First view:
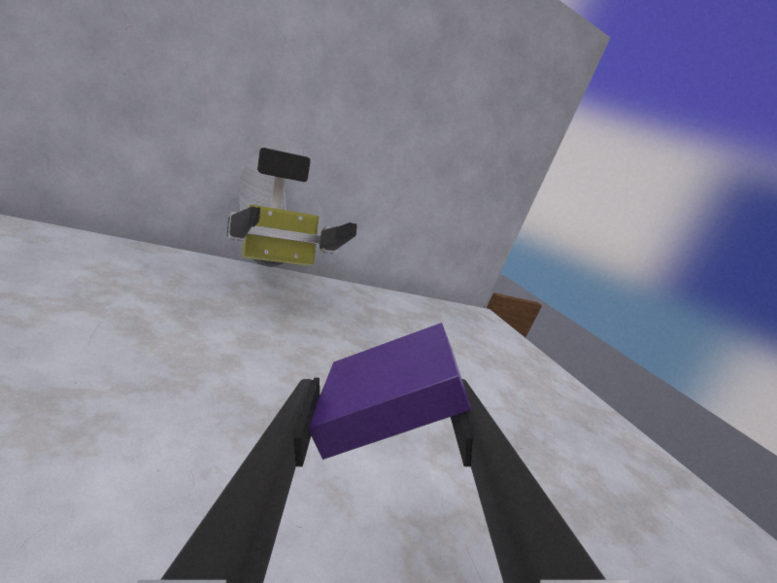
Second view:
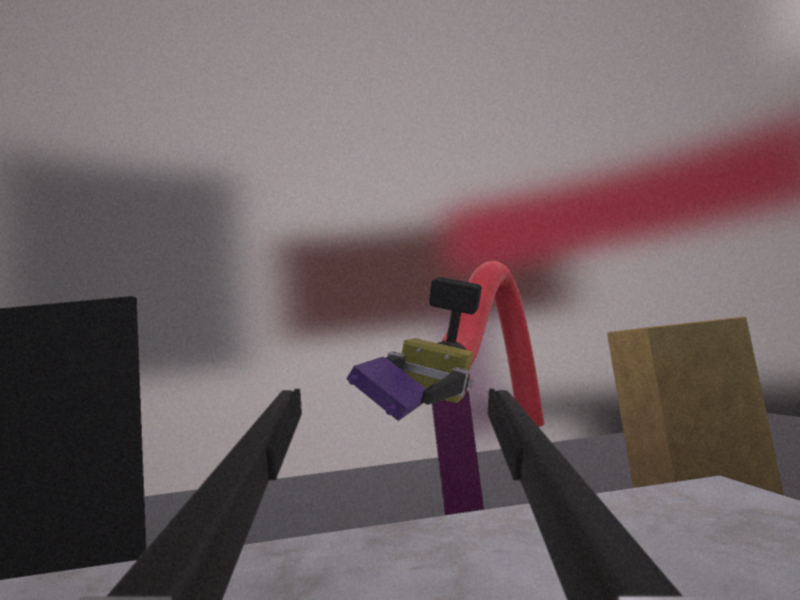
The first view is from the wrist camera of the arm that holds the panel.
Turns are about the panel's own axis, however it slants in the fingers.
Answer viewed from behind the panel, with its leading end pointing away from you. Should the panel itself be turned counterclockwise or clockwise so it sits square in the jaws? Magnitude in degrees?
Clockwise, 22°

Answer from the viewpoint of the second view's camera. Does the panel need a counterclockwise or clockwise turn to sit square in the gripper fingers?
Counterclockwise

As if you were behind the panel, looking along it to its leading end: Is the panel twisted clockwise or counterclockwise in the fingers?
Counterclockwise

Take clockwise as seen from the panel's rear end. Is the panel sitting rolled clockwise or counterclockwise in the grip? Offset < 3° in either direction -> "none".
Counterclockwise
